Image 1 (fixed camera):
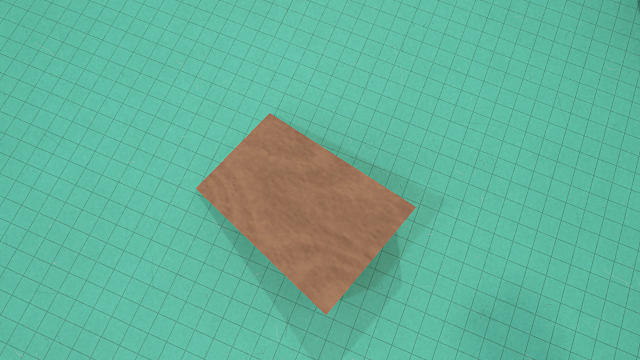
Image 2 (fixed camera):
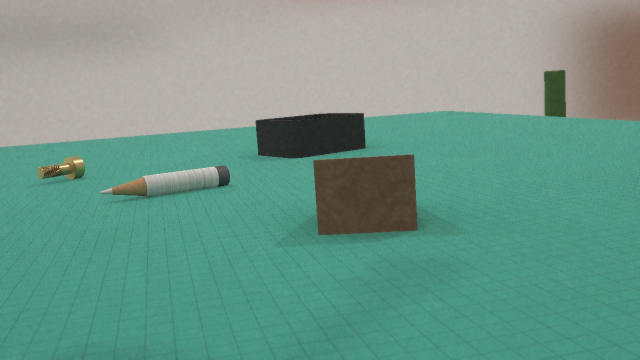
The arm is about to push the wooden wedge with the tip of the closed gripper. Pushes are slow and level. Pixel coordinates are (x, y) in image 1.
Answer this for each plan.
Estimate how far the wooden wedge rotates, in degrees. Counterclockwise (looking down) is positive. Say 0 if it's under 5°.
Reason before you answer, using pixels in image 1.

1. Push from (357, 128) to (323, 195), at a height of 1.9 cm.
Center of mass: (313, 217)
The line of the push goes through the center of mass.
That leaves almost no lever to turn it.
Answer: 0
